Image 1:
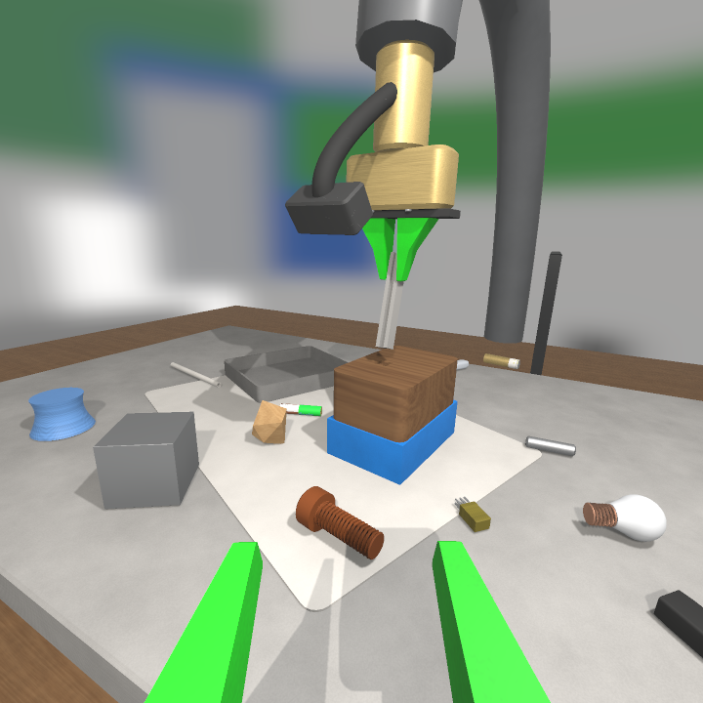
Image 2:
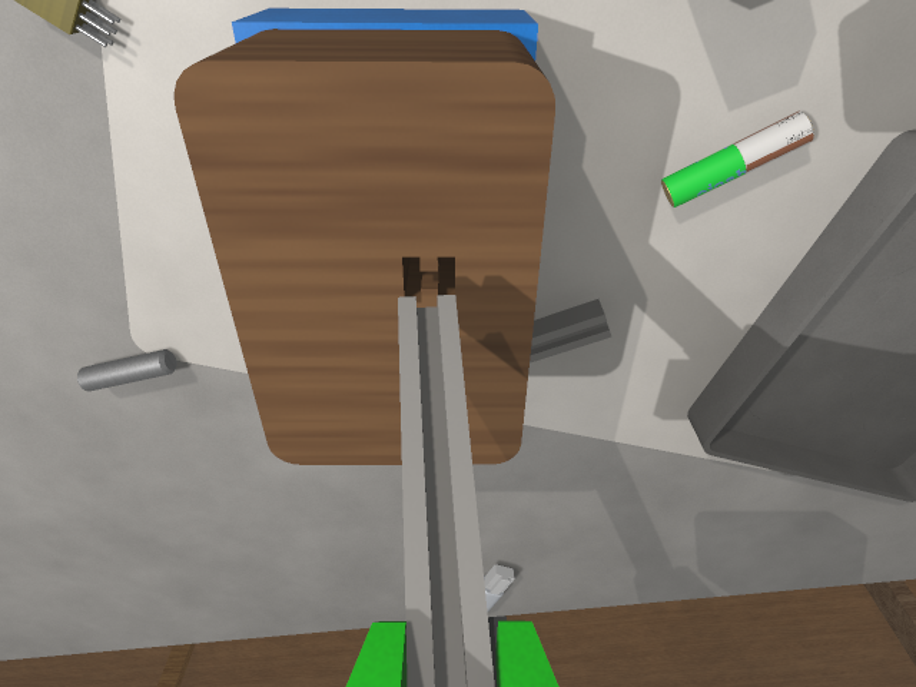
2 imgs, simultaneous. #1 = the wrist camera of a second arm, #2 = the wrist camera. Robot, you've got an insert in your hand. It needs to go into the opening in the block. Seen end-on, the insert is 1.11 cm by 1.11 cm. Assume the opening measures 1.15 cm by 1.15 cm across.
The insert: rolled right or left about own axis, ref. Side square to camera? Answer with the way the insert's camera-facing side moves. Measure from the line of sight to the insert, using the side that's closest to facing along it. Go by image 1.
Left
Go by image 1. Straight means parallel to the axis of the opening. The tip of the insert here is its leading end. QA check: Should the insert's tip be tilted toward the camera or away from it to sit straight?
The tip should be tilted 19° away from the camera.
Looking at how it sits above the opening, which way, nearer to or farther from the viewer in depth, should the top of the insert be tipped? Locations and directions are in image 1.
Toward the viewer
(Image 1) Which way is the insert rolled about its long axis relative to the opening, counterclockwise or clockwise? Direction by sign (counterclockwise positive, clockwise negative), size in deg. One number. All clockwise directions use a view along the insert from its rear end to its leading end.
0
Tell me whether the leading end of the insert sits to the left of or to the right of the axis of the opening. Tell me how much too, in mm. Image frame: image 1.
Left, 0.1 mm
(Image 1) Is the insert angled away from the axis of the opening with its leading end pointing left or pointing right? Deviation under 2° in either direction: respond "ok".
Left
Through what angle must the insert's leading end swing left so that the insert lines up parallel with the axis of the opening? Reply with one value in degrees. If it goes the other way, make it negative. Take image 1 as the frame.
-6
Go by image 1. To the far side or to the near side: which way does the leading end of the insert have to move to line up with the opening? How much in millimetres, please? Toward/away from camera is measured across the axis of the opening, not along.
0.0 mm
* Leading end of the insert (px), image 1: (384, 348)
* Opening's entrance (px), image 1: (383, 363)
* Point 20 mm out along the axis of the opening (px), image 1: (384, 340)
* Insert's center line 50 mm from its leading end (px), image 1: (393, 290)
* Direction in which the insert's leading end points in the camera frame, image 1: [-0.16, 0.99, -0.03]
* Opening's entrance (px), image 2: (429, 280)
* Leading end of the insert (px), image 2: (427, 313)
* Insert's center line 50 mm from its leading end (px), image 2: (443, 575)
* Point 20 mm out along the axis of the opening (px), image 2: (425, 331)
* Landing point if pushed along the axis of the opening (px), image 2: (429, 280)
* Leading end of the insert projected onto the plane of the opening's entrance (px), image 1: (383, 363)
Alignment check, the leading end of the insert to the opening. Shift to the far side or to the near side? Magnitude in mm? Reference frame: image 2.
0.0 mm
